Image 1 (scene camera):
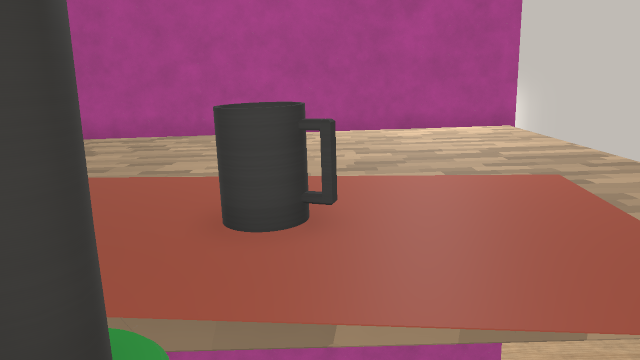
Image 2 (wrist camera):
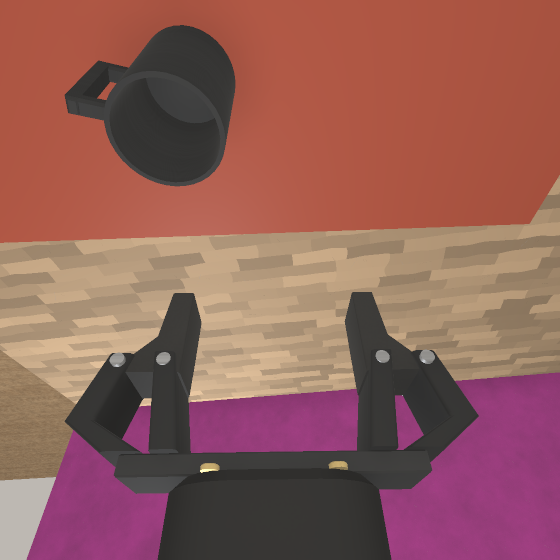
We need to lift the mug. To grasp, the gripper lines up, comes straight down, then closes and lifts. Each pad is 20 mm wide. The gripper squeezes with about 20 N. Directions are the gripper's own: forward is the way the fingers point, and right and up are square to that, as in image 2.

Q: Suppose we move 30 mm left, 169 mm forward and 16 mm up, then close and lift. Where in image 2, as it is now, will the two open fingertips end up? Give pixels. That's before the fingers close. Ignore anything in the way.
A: (183, 101) and (272, 101)

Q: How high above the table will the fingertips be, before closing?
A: 74 mm

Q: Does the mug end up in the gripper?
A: Yes.
